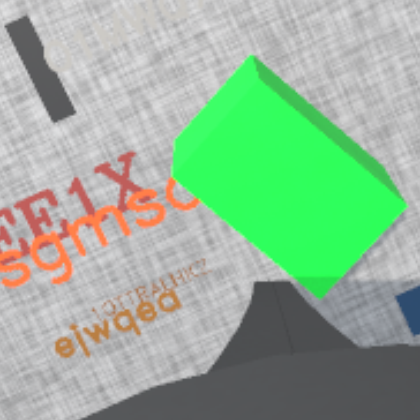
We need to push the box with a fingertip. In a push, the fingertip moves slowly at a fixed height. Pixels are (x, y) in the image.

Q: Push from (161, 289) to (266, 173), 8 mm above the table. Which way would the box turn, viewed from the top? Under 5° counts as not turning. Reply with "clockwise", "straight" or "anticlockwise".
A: straight
